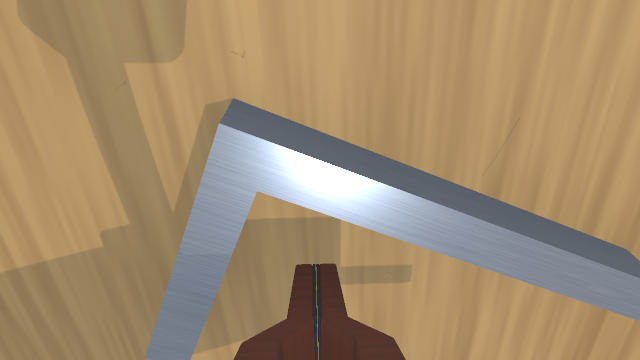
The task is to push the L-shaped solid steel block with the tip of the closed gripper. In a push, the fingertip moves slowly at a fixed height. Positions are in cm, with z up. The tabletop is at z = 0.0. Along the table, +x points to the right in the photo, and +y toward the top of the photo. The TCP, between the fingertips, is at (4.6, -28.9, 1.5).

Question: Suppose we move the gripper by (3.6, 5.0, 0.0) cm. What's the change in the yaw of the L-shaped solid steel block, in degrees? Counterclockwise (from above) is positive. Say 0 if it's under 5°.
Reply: 0
